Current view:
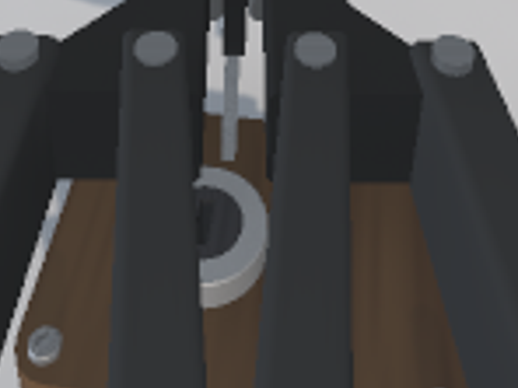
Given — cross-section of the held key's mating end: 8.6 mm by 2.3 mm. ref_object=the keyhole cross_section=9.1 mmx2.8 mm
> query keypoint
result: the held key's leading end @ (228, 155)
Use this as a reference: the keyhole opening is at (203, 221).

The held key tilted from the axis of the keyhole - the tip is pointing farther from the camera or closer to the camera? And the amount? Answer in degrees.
0 degrees

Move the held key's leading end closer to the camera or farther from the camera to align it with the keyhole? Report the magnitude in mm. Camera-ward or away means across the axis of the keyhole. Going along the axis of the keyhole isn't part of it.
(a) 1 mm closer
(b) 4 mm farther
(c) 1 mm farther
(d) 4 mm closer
a

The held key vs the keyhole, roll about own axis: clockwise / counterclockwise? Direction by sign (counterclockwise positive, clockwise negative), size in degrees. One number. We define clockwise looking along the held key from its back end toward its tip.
8

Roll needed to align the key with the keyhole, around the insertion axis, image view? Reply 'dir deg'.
cw 8
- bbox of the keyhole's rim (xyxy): [191, 198, 215, 245]
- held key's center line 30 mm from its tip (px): (233, 29)
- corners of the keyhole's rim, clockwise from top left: (200, 198), (215, 200), (206, 245), (191, 243)
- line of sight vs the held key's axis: 38 degrees
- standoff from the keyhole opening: 16 mm
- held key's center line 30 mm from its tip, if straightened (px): (229, 28)
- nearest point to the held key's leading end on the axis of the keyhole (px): (203, 162)
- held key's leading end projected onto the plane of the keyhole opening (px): (227, 213)
